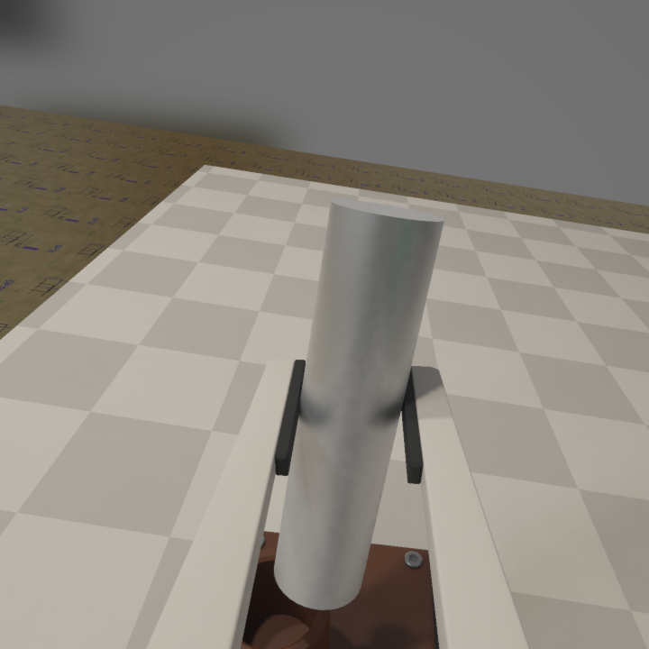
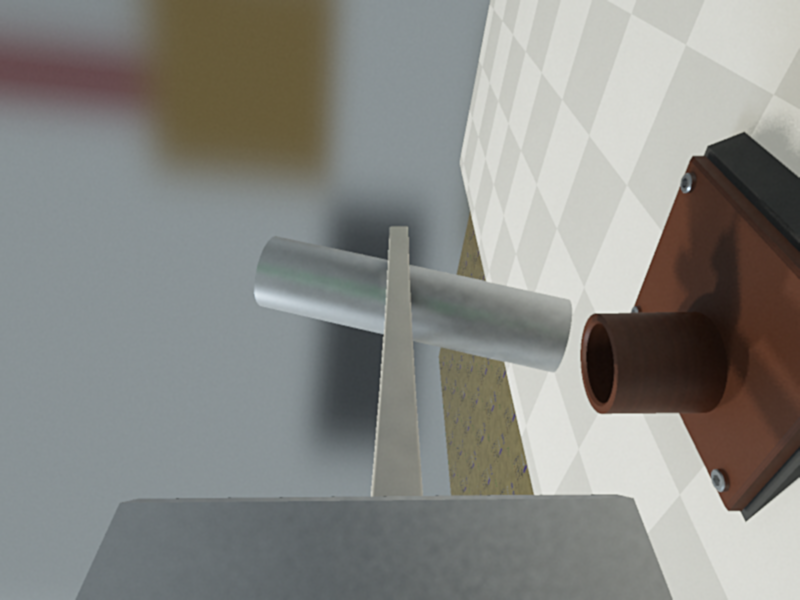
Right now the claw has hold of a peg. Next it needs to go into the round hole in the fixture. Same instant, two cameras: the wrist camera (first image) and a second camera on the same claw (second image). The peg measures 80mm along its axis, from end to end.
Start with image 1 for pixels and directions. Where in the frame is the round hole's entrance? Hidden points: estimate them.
(272,599)

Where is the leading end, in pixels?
(318,572)

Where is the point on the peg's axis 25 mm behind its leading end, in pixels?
(336,478)

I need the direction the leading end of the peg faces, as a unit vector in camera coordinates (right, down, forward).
[-0.15, 0.93, 0.32]

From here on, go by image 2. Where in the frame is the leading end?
(560,335)

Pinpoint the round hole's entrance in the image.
(597,363)

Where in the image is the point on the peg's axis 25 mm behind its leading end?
(466,315)

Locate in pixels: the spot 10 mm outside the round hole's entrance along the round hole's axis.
(560,363)

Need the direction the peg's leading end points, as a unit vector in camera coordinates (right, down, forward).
[0.97, 0.22, -0.09]

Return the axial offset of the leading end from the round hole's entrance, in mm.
12.2

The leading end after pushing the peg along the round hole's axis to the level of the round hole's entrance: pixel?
(606,335)

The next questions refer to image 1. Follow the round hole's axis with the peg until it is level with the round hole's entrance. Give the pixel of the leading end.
(317,604)

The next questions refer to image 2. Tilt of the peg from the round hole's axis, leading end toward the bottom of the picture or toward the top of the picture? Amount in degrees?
14° down

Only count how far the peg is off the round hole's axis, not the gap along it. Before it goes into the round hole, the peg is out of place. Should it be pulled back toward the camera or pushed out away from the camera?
Pushed out

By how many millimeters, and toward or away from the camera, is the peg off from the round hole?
7.8 mm toward the camera.

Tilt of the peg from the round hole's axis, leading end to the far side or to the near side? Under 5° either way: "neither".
neither

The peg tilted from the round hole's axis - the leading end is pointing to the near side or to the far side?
near side

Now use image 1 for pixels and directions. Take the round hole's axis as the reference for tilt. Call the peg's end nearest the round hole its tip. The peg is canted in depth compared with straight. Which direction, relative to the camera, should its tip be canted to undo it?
Away from the camera
